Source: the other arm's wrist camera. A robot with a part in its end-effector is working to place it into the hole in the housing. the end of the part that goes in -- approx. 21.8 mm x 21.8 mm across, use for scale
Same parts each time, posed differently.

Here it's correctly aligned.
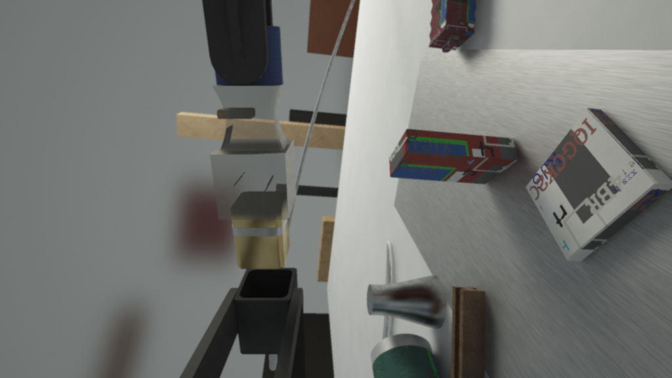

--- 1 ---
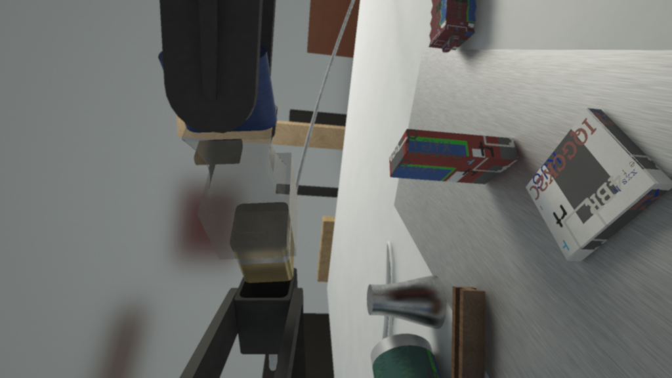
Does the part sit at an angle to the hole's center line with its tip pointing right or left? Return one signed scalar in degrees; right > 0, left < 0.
6
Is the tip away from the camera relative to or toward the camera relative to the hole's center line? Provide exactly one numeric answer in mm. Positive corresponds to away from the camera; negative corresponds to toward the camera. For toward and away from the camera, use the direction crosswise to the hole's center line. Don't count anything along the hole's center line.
-6.0
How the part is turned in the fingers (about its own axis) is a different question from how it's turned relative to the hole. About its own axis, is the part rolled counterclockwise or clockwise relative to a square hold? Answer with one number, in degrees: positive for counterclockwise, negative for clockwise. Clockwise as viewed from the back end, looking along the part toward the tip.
0
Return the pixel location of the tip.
(270, 261)
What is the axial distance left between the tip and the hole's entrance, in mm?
15.8

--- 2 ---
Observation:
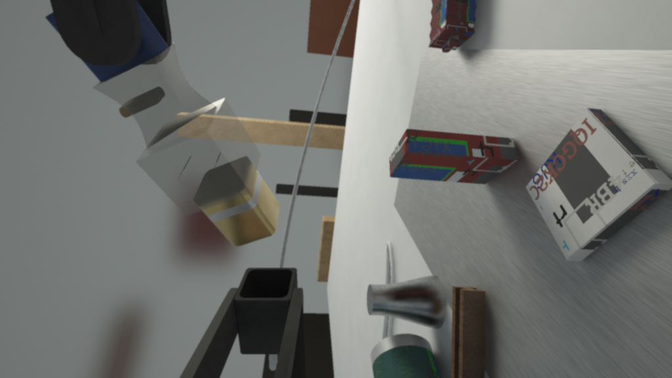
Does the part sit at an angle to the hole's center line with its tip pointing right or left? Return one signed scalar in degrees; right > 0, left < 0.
26
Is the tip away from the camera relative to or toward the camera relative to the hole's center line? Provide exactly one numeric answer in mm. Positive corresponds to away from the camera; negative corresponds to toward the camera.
0.5
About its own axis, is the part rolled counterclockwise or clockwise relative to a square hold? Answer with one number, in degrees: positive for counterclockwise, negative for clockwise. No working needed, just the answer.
-7
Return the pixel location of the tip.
(257, 224)
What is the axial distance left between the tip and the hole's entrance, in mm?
32.0

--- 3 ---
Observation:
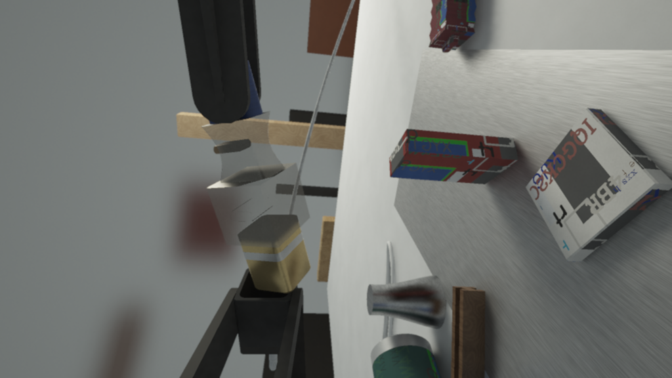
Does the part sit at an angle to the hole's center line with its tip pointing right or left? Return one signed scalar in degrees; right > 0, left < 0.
11
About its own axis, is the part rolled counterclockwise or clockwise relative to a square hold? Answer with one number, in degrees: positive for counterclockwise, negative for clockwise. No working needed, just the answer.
-25
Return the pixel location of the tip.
(283, 278)
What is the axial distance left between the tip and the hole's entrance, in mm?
2.7

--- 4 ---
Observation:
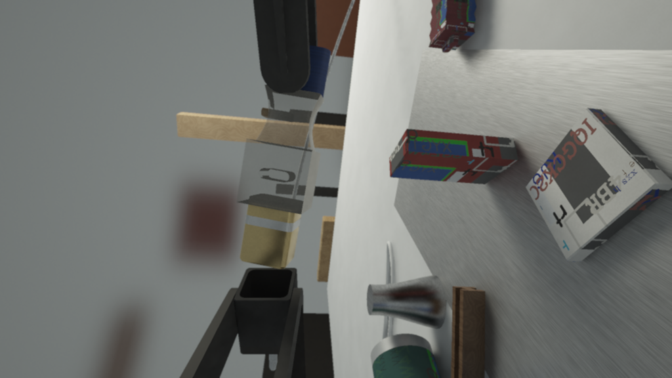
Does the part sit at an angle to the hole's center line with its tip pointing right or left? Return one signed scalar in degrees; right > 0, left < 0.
-14
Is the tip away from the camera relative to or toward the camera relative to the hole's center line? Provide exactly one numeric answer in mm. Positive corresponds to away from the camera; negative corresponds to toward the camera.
-1.7
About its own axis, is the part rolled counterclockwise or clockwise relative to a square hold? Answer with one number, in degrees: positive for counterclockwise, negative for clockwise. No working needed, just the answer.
-1
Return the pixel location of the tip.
(267, 259)
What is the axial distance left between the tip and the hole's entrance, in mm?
14.4

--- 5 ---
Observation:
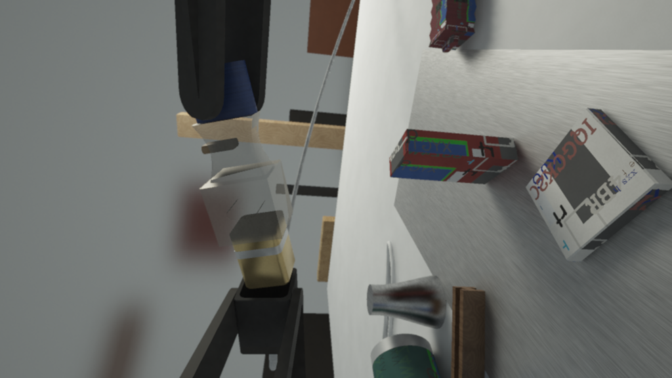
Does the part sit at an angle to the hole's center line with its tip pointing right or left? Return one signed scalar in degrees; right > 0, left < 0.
10
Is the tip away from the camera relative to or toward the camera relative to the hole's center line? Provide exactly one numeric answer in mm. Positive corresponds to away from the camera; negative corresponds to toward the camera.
3.3
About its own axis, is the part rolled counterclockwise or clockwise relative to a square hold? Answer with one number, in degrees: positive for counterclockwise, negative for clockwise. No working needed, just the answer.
26
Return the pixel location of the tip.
(272, 273)
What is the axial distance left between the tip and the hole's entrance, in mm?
2.5

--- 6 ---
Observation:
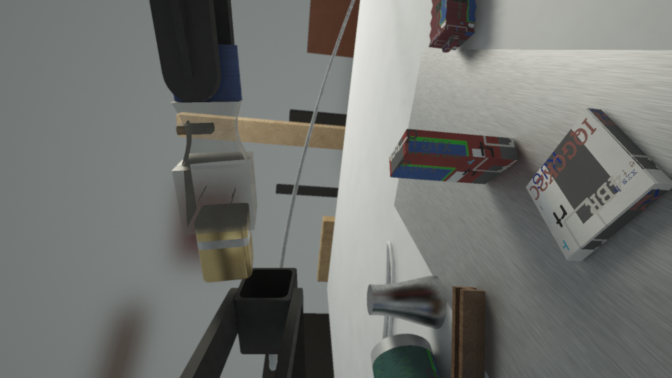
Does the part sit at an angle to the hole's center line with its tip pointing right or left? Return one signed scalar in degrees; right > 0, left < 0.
0
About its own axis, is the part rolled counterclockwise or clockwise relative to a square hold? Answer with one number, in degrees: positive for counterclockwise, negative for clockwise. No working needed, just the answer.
14
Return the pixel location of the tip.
(230, 268)
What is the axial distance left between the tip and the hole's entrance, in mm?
8.7
